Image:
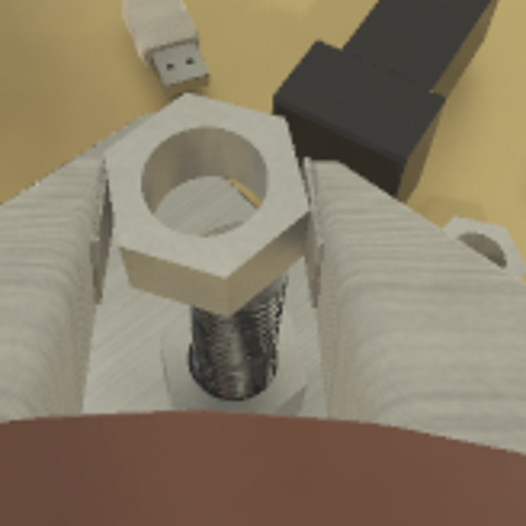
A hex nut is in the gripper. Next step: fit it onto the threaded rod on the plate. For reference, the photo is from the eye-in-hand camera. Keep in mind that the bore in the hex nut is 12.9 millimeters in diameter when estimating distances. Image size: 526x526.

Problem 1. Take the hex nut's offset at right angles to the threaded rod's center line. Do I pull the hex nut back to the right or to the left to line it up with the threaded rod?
right
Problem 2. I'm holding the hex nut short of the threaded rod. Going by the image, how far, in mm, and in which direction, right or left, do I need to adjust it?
4 mm, right
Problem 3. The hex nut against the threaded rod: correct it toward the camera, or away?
away
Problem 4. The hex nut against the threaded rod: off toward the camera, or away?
toward the camera
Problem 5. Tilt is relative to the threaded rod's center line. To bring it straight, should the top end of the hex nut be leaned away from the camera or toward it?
Lean it 5 degrees away from the camera.
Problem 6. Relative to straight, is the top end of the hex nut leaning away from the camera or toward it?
It leans 5 degrees toward the camera.
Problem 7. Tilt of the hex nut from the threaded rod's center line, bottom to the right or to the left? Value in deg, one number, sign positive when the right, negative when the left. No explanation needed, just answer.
3
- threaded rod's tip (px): (239, 262)
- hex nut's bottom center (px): (209, 226)
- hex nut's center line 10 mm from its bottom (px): (204, 180)
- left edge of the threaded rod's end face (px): (191, 260)
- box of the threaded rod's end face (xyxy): [191, 222, 288, 306]
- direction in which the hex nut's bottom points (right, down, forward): [0.06, 0.50, 0.87]
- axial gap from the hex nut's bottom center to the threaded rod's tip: 9 mm
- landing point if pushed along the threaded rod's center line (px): (209, 267)
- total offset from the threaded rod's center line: 4 mm
